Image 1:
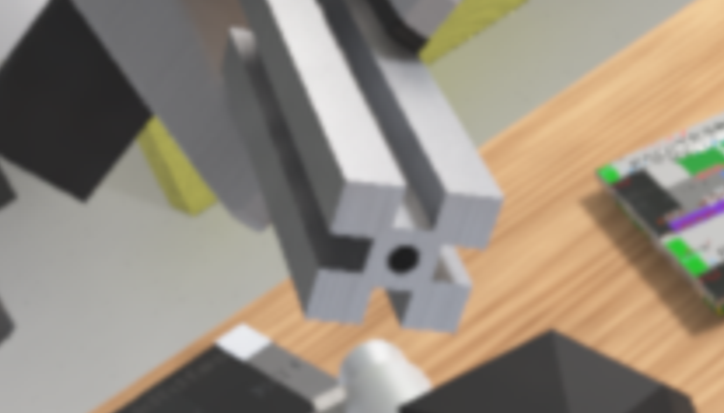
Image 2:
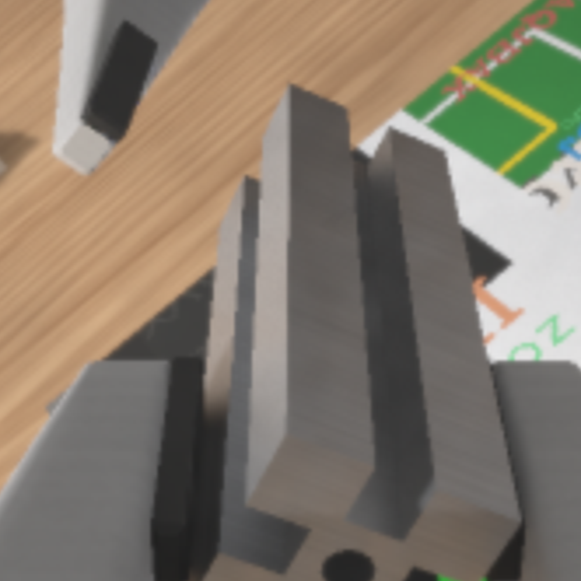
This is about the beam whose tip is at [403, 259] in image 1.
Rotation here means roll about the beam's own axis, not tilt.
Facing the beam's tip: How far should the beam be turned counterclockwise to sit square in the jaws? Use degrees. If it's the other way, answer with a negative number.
-25
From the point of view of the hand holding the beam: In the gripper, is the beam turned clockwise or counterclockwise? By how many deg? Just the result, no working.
25° clockwise
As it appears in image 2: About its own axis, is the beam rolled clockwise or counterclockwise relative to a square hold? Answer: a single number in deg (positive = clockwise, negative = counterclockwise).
25
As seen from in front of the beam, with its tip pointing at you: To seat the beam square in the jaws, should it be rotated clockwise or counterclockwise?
clockwise
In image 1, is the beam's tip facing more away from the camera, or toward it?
toward
